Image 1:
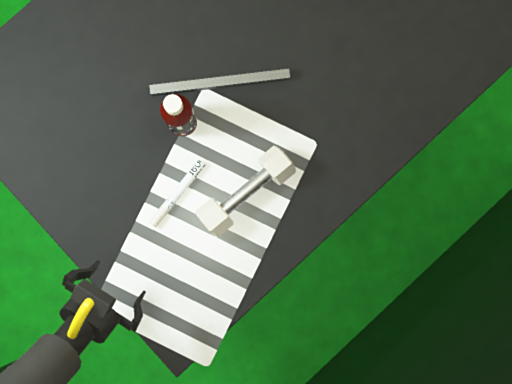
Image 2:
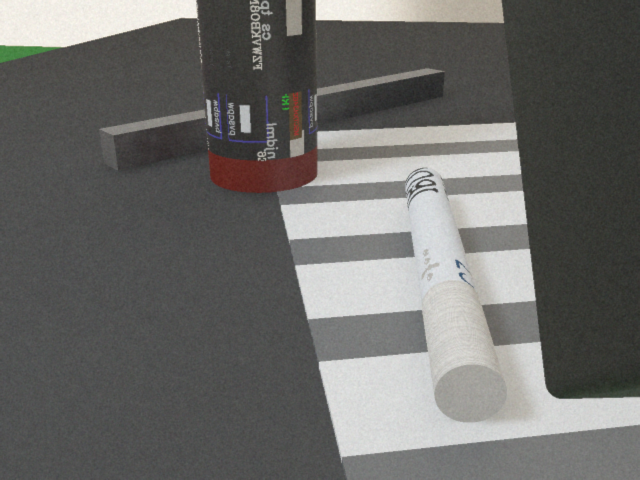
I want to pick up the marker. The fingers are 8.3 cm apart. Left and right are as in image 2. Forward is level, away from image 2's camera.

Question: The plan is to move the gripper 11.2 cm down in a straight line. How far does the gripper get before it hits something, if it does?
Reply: About 8.8 cm
